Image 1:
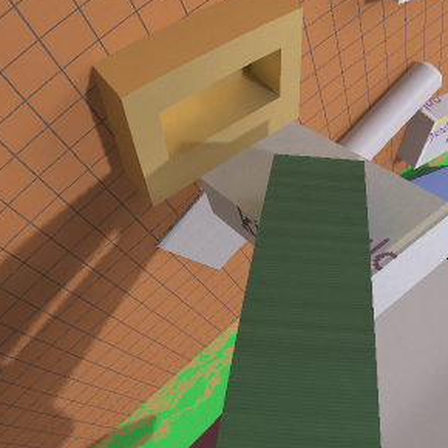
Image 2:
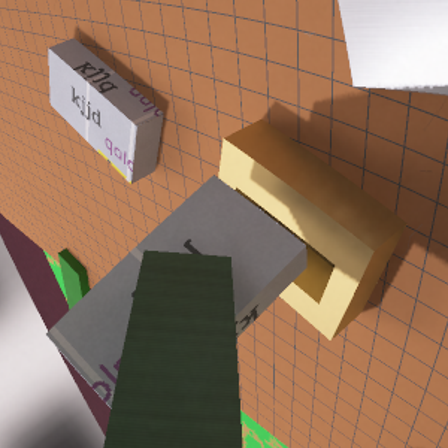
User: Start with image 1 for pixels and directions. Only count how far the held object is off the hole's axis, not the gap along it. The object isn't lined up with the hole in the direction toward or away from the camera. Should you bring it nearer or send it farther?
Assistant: Nearer

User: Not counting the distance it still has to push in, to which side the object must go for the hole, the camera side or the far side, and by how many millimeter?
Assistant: To the camera side, 12.9 mm.

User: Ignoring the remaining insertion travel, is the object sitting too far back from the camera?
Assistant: Yes.

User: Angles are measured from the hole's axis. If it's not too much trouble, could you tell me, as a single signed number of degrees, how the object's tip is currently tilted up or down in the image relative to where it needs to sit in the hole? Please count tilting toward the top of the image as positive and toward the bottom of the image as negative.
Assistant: -8°

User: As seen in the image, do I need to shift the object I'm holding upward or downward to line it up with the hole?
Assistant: upward

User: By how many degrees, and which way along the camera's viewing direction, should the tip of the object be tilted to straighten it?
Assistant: 18° toward the camera

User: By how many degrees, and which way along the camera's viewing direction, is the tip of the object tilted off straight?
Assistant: 18° away from the camera
